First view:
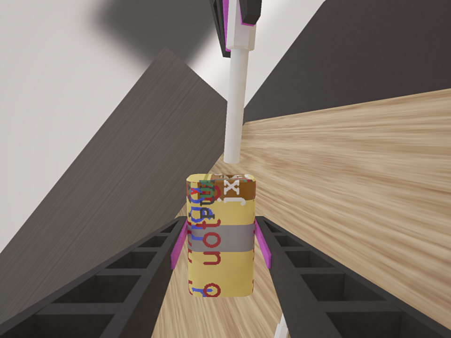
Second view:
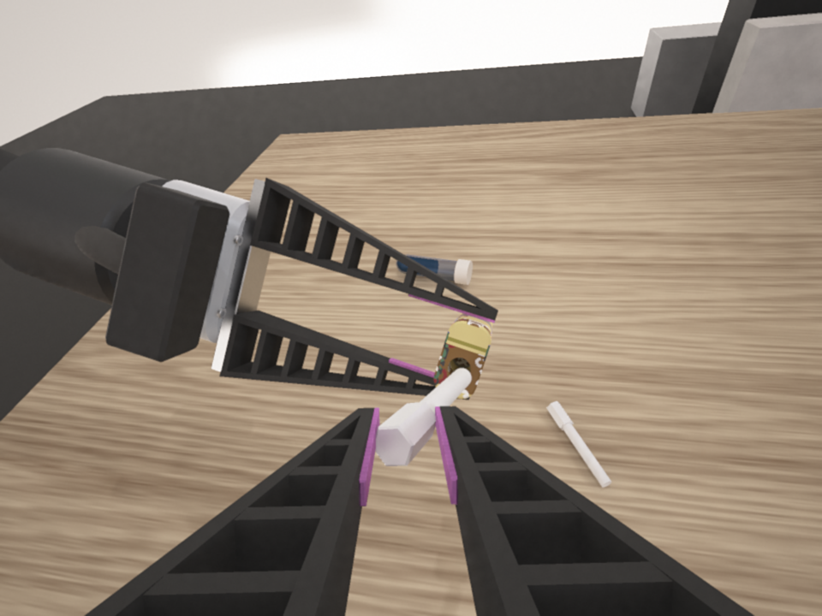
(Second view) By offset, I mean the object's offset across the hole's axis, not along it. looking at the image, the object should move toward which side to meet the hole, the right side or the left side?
the left side

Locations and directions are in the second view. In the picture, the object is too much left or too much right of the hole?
Too much right

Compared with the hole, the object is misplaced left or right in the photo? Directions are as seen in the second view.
Right

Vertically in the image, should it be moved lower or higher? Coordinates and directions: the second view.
Higher

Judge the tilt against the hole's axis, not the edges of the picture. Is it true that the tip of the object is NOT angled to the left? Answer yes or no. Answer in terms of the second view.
yes

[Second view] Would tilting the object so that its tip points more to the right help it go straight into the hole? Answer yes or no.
no
